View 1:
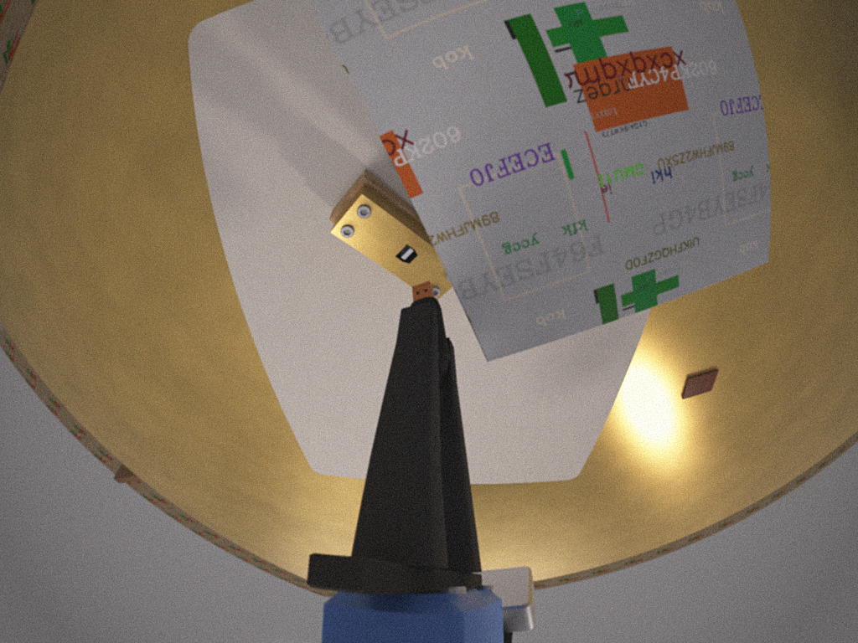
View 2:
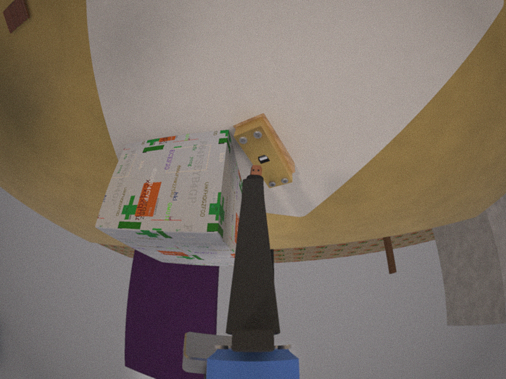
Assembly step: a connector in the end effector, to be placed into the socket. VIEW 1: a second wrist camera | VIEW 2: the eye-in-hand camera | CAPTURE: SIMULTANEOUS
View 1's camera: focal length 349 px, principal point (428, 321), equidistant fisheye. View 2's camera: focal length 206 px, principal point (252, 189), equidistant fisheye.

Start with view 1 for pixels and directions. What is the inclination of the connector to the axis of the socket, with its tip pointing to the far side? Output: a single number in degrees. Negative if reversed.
-2.0
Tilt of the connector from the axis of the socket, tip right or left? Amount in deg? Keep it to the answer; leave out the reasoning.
0.5° left
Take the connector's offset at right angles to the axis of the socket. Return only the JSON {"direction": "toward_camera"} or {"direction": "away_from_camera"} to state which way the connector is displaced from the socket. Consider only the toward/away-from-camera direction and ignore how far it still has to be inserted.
{"direction": "away_from_camera"}
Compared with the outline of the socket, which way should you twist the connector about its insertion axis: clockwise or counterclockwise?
Twist it counterclockwise.
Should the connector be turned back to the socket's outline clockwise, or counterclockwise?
counterclockwise
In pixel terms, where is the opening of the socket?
(407, 255)
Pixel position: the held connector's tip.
(423, 289)
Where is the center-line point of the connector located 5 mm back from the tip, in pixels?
(424, 296)
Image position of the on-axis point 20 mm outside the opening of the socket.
(408, 279)
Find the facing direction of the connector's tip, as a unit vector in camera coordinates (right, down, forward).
[-0.09, -0.69, 0.72]
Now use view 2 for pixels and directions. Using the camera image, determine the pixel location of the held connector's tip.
(256, 168)
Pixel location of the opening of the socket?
(263, 159)
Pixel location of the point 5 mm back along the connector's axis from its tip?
(255, 173)
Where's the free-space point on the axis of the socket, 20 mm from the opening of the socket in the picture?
(261, 176)
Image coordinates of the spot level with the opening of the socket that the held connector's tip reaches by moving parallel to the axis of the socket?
(258, 151)
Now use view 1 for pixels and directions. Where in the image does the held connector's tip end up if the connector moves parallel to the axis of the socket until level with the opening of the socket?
(420, 265)
